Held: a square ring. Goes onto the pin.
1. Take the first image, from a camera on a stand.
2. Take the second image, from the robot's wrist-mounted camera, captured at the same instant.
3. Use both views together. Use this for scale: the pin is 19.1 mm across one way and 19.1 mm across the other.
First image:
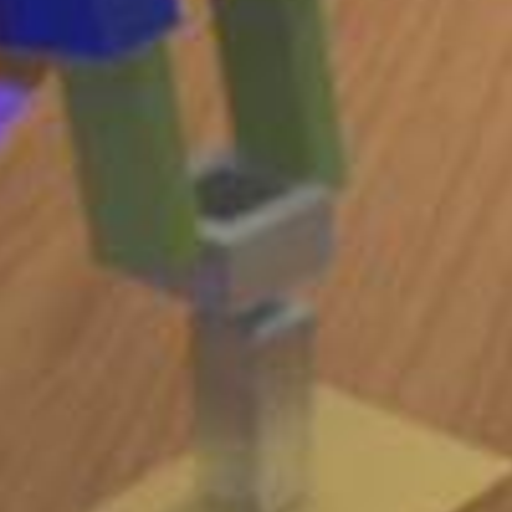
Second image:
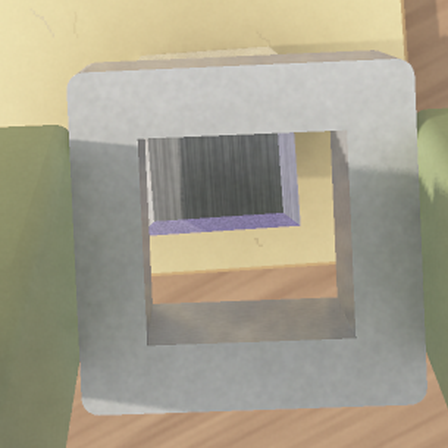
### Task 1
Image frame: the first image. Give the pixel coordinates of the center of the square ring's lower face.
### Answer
(224, 269)

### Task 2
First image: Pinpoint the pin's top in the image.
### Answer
(251, 303)

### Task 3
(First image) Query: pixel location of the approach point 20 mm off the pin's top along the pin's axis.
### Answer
(250, 220)

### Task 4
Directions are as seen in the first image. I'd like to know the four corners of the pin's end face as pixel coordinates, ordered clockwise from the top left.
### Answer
(202, 306), (247, 280), (301, 301), (255, 327)

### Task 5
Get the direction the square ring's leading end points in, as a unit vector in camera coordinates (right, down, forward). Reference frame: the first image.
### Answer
[0.04, 0.90, 0.43]

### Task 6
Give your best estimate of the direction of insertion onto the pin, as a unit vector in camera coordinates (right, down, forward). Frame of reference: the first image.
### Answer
[0.04, 0.90, 0.43]

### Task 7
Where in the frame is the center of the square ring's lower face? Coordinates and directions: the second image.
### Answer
(240, 208)

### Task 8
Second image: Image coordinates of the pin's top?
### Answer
(213, 152)

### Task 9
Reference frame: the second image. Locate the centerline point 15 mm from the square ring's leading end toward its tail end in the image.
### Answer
(245, 233)

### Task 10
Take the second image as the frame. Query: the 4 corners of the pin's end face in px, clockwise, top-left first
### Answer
(144, 92), (274, 83), (283, 212), (153, 221)

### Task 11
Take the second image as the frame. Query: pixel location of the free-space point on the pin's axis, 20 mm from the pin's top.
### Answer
(216, 176)

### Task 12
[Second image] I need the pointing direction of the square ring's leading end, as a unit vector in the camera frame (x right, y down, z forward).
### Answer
[0.04, -0.03, 1.00]

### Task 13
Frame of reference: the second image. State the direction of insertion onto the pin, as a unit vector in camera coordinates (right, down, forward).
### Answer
[0.04, -0.03, 1.00]

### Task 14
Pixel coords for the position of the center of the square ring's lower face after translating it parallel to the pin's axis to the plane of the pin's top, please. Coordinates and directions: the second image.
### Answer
(238, 198)

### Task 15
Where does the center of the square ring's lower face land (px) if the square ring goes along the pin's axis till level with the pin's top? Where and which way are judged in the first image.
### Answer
(224, 300)

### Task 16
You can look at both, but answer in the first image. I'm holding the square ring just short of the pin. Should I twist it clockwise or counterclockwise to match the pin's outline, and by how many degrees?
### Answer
Counterclockwise, 2 degrees.

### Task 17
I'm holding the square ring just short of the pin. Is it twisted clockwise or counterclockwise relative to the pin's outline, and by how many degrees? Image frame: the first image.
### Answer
Clockwise, 2 degrees.

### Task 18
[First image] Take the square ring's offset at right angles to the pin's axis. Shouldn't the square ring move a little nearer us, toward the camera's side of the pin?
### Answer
Yes

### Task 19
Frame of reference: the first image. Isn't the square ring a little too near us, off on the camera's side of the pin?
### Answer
No

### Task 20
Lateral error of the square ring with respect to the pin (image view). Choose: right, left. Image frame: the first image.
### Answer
Left

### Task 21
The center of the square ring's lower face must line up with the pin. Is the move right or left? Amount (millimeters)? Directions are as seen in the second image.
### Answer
Left, 2.9 mm

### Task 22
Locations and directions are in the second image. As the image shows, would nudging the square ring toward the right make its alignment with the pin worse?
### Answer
Yes
